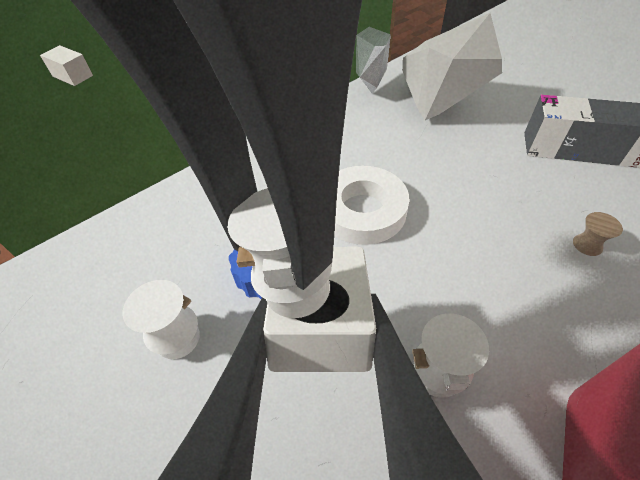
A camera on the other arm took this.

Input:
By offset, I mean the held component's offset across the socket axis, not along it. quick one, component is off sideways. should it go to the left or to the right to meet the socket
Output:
to the right
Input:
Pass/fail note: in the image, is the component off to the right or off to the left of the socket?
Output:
Off to the left
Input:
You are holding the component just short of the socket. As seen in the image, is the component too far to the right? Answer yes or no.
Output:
No
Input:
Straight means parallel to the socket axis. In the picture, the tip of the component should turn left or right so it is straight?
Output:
left
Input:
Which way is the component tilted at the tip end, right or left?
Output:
Right
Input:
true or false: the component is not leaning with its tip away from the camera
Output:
false
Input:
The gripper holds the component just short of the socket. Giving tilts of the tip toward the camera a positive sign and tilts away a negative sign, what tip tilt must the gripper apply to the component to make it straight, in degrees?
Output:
+12°
